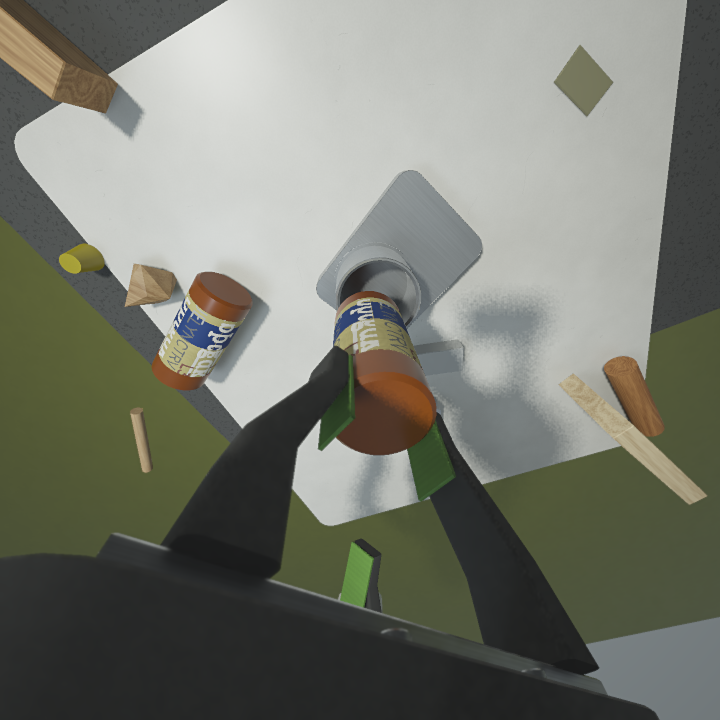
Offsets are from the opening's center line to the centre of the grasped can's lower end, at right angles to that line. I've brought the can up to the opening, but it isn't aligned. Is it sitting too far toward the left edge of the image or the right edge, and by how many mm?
The left edge, 9 mm

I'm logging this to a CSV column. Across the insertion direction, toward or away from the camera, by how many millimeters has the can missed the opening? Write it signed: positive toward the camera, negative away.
-7
